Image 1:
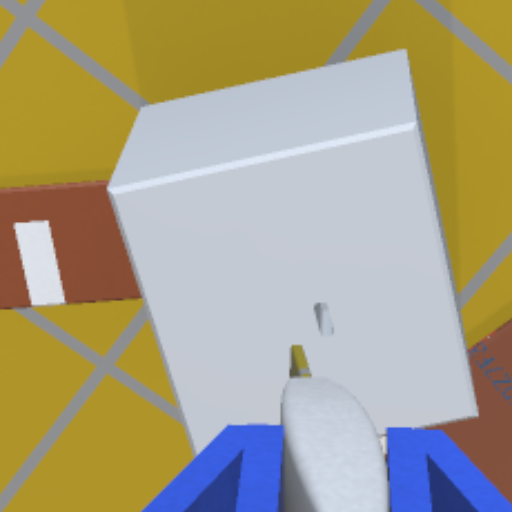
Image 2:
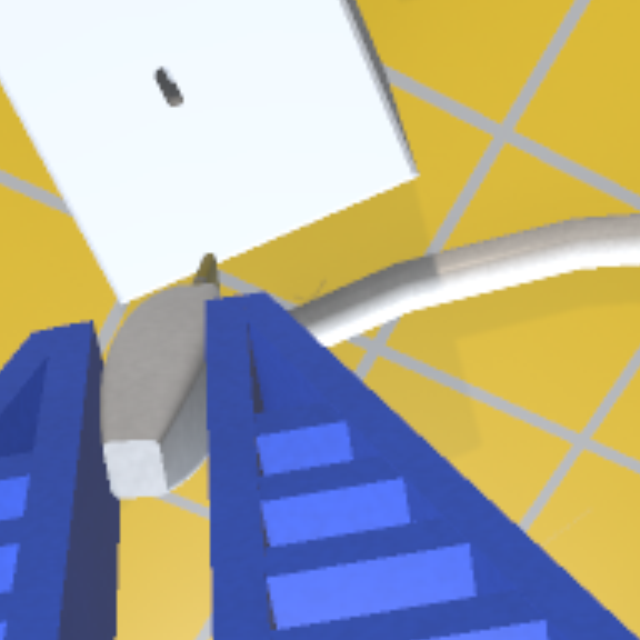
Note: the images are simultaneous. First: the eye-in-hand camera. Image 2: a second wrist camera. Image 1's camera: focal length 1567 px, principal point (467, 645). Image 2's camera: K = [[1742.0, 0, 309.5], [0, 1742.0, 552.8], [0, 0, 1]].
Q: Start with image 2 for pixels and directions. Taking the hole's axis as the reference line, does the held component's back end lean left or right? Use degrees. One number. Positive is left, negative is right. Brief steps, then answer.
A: Tip at (211, 272)
30 mm back along its center line: (150, 430)
If it were straight, that would be at (219, 440)
The difference has a component of 68.8 px left
At about 13.69 px/mm, that's 68.8 / 13.69 = 5.0 mm
Its back end leans asin(5.0 / 30) = 10° that way, so its tip points right
Answer: 10
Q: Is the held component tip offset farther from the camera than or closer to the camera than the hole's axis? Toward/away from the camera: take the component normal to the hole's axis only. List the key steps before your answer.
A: Image 2: tip at (211, 272), hole at (168, 87)
Image 1: tip at (295, 361), hole at (324, 319)
Let g be the gap along the axis, d the offset away from image 2's camera, and s the offset to the right in image 2
s ≈ 3.7 mm
In image 2 it looks 15.6 mm out along the axis: 0.31 g + 0.95 d - 0.03 s = 15.6
In image 1 it looks 4.0 mm out along the axis: 0.36 g - 0.92 d - 0.14 s = 4.0
Solving: g = 29.9 mm, d = 6.8 mm
Answer: farther
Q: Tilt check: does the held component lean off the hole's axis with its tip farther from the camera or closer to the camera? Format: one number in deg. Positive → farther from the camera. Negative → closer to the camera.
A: 1
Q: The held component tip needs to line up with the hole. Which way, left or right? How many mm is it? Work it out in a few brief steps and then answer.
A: Tip at (211, 272), hole at (168, 87)
Gap along the axis ≈ 29.9 mm
Pushed straight in, it lands at (206, 153)
Its miss has a component of 36.4 px right
Scale that way ≈ 9.93 px/mm
Offset = 36.4 / 9.93 = 3.7 mm
Answer: left, 3.7 mm
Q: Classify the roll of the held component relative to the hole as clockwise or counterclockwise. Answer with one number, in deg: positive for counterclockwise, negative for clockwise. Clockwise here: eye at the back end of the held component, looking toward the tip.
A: -17
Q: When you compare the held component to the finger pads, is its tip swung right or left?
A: right
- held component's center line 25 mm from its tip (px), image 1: (336, 493)
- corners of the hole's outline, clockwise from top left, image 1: (312, 304), (326, 301), (335, 335), (321, 337)
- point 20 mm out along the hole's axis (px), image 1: (321, 390)
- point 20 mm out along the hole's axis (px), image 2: (168, 158)
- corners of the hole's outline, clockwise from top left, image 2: (152, 71), (167, 65), (185, 102), (170, 109)
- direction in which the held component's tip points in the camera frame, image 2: [0.10, -0.52, 0.85]
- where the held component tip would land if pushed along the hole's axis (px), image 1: (302, 256)
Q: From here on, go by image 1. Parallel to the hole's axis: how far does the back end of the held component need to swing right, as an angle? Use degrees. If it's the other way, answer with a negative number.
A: -9
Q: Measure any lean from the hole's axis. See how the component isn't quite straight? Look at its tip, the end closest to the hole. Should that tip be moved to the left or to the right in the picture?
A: Right
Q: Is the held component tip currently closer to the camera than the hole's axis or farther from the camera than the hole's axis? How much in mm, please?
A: closer, 7.2 mm
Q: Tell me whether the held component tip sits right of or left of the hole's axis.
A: left
